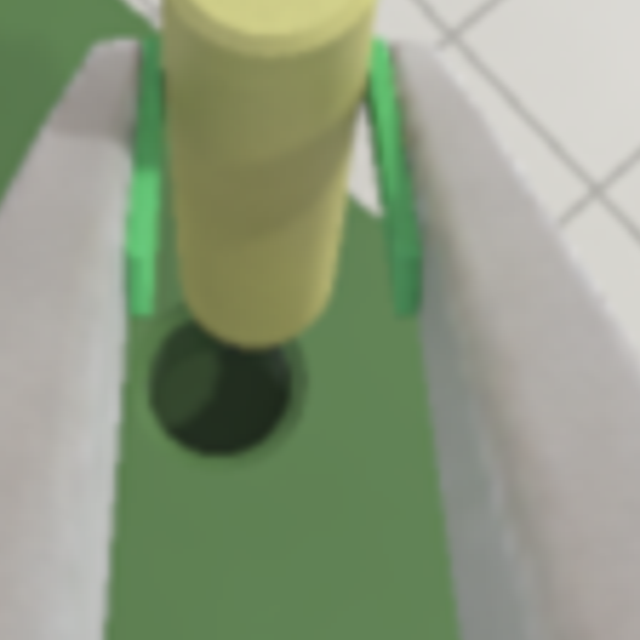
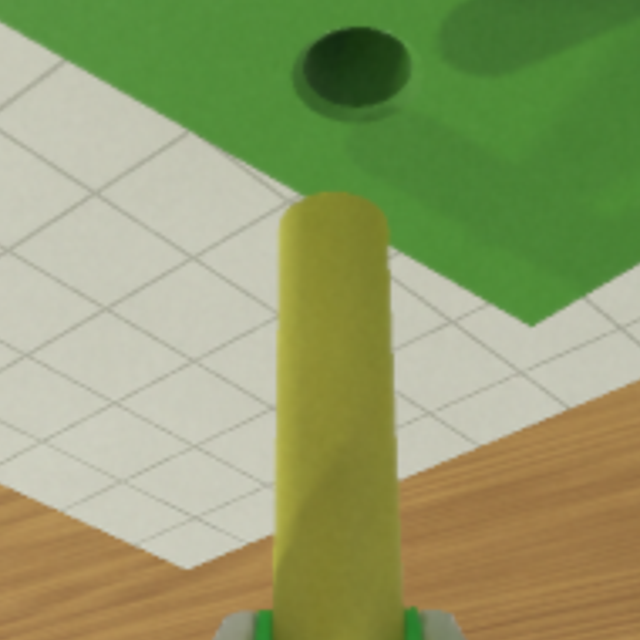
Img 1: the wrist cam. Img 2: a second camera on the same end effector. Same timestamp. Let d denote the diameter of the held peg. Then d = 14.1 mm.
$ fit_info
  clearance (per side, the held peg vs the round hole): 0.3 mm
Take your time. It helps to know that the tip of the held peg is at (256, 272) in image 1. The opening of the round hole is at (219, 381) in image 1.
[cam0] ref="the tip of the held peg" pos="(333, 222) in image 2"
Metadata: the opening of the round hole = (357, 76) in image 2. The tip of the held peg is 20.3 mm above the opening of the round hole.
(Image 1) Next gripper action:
Move the held peg 4 mm left and 6 mm down in the image. Then push it straight in.
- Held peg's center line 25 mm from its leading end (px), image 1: (259, 199)
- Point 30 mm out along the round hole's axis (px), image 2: (362, 252)
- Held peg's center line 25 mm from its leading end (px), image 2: (335, 384)
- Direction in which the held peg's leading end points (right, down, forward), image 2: [-0.01, -0.83, 0.56]
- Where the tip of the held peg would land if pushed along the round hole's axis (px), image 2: (332, 108)
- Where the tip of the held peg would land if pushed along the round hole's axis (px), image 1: (254, 321)
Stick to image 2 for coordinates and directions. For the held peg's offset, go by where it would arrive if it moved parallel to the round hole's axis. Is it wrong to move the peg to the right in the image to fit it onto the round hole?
No
